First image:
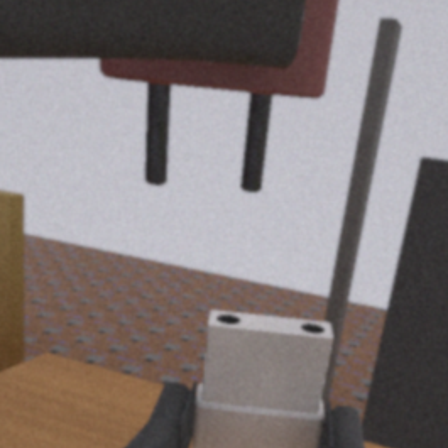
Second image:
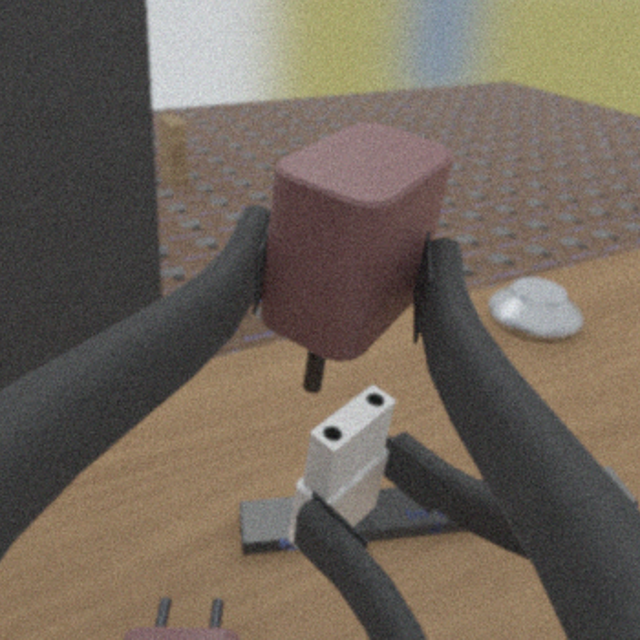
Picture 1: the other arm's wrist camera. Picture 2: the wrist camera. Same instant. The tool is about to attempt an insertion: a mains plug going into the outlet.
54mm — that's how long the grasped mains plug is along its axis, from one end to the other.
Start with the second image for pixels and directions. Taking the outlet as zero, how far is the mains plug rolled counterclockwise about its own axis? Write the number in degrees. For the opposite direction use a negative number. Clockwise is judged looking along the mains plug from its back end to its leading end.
9
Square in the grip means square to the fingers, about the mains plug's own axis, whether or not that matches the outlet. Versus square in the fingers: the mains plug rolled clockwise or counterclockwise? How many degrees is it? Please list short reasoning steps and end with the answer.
Across its leading end, its midline runs from x=326, y=362 to x=341, y=370
Square in the fingers, that would run from x=324, y=365 to x=342, y=368
So it's rolled about 25° clockwise
So: clockwise, 25°
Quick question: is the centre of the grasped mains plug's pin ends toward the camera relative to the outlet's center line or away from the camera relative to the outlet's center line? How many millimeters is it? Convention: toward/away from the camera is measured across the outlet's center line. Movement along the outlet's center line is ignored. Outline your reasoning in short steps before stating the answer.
The second image: leading end at x=333, y=366, outlet at x=354, y=415
The first image: leading end at x=203, y=187, outlet at x=270, y=323
Let g be the gap along the axis, d the offset away from the second image's camera, and s the offset to the right in the second image
s ≈ -7.7 mm
In the second image it looks 9.7 mm out along the axis: 0.72 g + 0.69 d + 0.02 s = 9.7
In the first image it looks -17.0 mm across the axis (right is positive): 0.81 d + 0.58 s = -17.0
Solving: g = 28.5 mm, d = -15.5 mm
So: toward, 15.5 mm
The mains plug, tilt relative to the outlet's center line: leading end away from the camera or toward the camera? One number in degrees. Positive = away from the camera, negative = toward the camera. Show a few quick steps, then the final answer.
If it were straight, the mains plug would be seen about 50° from end-on
It's seen about 50° from end-on
Its back end leans 50 - 50 = 0°
So: 0
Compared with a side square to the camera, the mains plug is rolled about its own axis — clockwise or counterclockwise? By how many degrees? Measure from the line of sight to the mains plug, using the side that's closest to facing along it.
clockwise, 25°
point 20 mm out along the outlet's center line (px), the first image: x=282, y=236
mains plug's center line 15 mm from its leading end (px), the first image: x=209, y=105
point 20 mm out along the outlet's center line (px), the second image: x=366, y=359
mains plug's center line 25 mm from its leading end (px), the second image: x=348, y=279
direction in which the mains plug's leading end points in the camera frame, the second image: [-0.12, 0.88, 0.45]
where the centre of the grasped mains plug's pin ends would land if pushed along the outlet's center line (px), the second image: x=318, y=452
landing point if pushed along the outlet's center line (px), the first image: x=194, y=318
